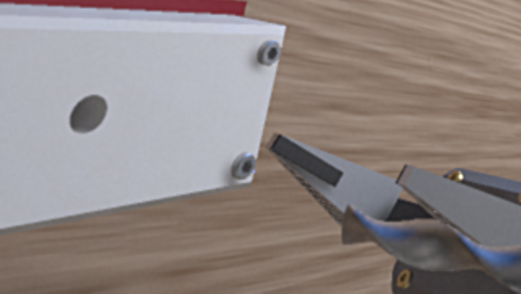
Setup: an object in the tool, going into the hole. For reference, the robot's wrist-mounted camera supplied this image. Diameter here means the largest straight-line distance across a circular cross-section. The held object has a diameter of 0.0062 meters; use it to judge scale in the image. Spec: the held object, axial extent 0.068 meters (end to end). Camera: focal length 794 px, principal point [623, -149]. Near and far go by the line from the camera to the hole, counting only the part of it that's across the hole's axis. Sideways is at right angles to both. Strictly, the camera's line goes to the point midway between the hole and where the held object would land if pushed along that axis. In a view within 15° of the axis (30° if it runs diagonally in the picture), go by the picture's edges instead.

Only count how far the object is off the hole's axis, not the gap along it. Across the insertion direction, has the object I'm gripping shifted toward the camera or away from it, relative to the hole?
It has shifted toward the camera.

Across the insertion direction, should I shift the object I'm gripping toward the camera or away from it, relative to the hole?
I should shift it away from the camera.

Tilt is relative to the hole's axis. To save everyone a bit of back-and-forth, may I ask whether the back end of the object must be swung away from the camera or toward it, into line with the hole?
Toward

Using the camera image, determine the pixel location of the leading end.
[346, 224]

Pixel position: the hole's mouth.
[88, 114]

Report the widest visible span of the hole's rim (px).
45 px

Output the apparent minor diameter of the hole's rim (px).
31 px

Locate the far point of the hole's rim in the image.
[104, 119]

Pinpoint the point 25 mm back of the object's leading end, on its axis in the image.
[518, 266]

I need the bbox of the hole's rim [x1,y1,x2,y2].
[69, 94, 107, 133]

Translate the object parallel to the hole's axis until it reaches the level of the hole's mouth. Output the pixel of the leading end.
[68, 136]
